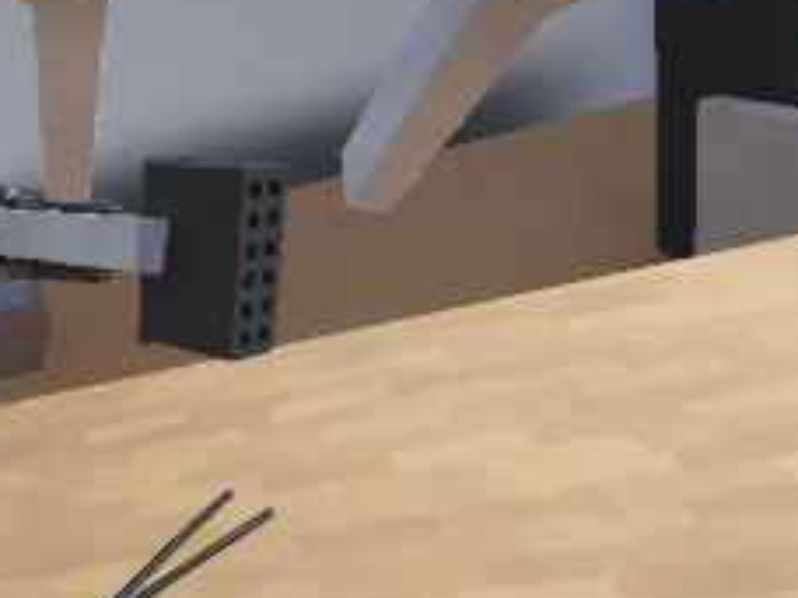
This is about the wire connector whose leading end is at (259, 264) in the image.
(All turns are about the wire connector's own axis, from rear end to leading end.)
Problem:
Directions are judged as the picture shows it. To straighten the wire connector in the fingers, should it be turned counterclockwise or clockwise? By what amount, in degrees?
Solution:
9.0 deg clockwise
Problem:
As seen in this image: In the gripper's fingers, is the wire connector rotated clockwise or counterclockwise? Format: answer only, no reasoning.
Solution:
Counterclockwise
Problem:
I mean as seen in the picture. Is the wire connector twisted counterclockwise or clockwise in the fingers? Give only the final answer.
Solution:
Counterclockwise
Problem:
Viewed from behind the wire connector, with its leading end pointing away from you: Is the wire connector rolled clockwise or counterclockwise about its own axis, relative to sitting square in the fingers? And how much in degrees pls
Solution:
9.0 deg clockwise
